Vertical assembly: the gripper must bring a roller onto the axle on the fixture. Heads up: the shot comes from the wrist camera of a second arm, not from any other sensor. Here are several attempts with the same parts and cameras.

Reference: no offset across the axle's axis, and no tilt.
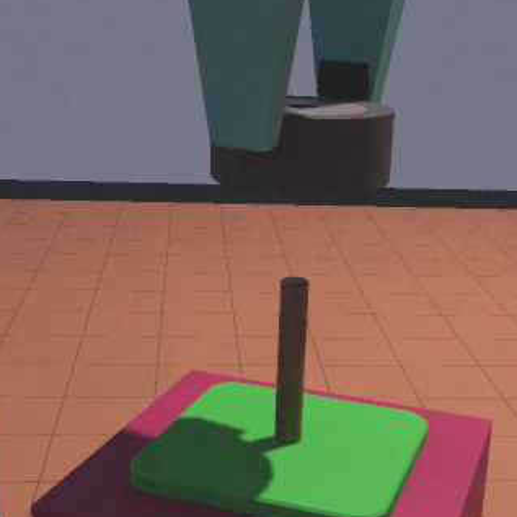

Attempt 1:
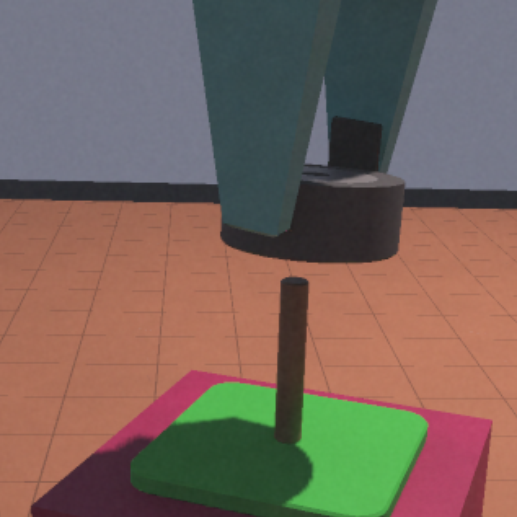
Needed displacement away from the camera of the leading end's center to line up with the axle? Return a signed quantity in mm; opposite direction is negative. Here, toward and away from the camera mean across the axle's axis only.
3
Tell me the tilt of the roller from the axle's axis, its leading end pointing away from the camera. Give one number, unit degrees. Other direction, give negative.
-4
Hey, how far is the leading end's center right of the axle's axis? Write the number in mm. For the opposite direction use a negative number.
3
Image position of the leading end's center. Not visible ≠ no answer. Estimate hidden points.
[308, 245]
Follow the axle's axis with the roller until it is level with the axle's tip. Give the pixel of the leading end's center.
[307, 283]

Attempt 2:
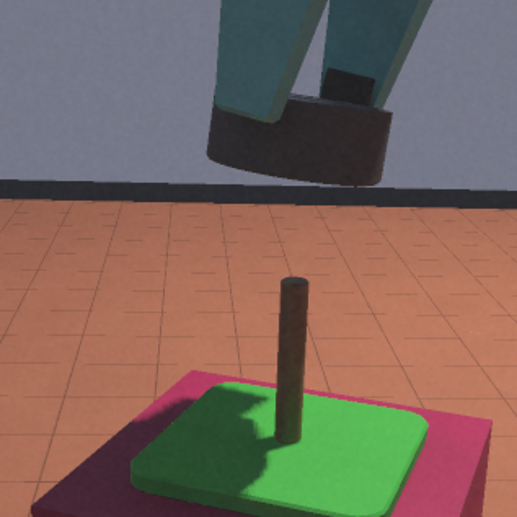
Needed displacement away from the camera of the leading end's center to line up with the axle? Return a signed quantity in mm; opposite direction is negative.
-5
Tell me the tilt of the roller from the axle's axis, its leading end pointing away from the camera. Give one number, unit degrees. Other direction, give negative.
-4
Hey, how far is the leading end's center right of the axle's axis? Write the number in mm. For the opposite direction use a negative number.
-2
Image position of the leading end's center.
[293, 169]
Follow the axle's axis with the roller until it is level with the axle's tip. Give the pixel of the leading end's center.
[288, 274]

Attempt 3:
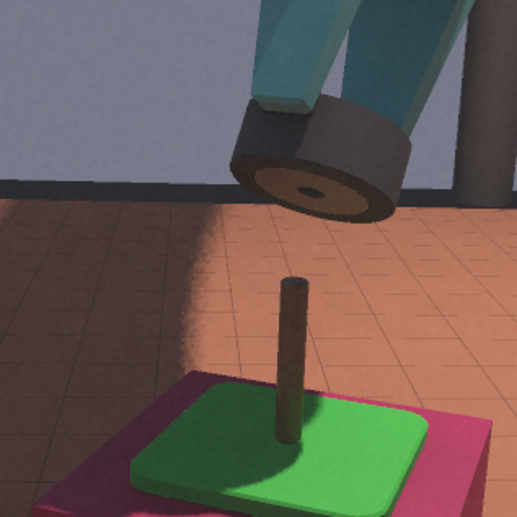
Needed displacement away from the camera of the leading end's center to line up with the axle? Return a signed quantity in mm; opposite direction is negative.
-11
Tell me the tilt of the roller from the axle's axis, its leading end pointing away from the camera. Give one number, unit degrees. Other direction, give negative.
-29
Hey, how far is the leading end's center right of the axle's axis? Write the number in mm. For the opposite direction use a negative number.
3
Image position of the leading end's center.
[310, 192]
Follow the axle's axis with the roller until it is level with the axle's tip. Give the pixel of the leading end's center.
[307, 269]

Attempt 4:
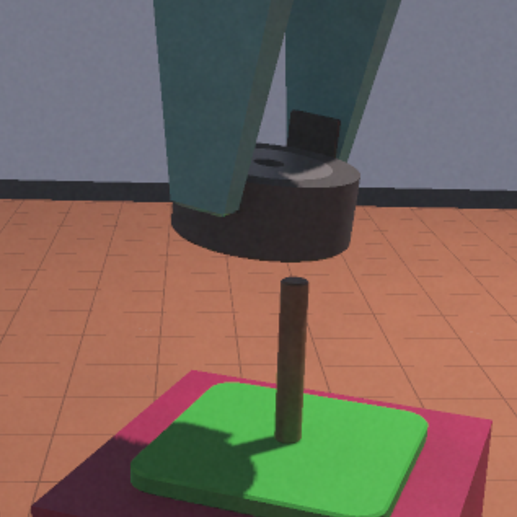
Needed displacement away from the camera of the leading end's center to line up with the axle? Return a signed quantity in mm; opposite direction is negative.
5
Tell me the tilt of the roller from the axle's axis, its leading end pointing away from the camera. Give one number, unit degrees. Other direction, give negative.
3
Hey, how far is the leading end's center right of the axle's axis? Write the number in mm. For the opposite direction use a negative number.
-10
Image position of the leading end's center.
[260, 233]
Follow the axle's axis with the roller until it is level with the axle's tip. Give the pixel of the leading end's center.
[258, 284]

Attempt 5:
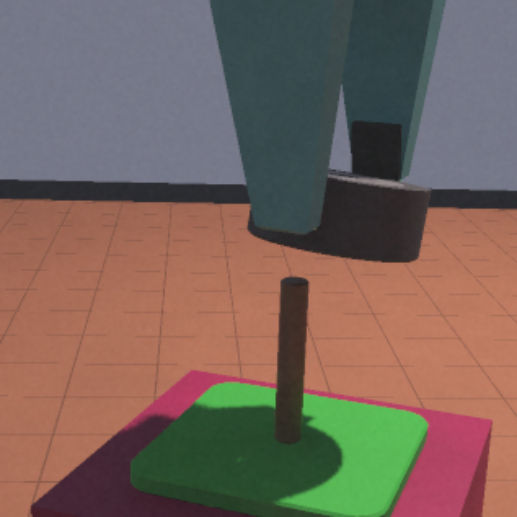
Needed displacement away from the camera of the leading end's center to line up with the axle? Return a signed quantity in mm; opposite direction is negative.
-5
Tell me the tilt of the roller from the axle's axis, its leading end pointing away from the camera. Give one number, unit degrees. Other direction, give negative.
-7
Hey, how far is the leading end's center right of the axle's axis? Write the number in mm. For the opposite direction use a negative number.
10
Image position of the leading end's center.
[332, 244]
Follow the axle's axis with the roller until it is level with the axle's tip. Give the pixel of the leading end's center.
[330, 277]

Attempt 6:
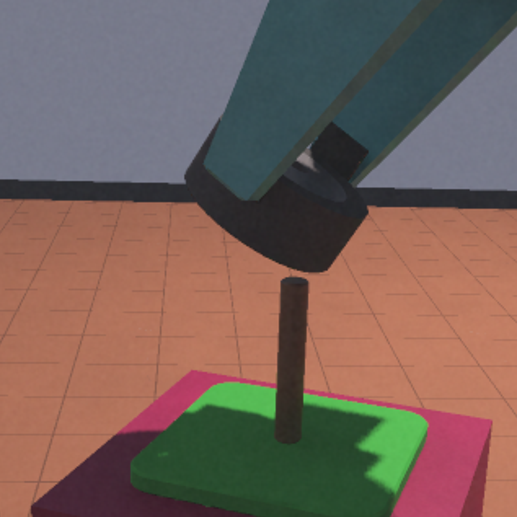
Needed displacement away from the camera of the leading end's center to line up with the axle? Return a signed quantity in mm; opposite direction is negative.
-7
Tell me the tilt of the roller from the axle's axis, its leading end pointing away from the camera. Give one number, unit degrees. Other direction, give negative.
7
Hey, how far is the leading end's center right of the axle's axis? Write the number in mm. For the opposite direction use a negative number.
-11
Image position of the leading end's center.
[257, 220]
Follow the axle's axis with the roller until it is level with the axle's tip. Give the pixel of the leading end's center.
[255, 271]

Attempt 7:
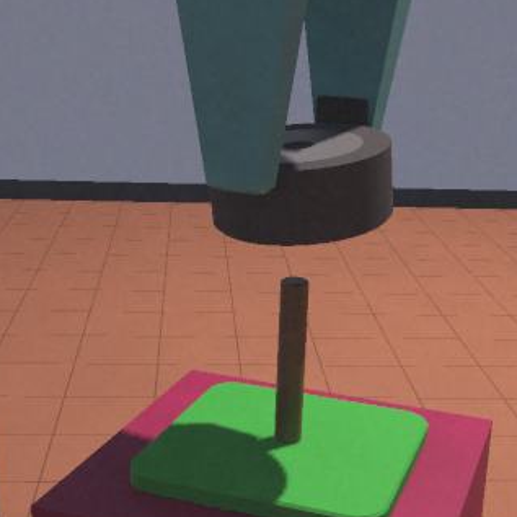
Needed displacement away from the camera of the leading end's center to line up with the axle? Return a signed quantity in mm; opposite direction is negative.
4
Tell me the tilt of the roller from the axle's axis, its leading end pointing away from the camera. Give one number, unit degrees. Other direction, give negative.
5
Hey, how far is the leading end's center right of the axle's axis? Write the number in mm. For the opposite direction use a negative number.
1
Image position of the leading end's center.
[302, 215]
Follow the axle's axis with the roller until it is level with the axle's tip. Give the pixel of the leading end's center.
[299, 284]
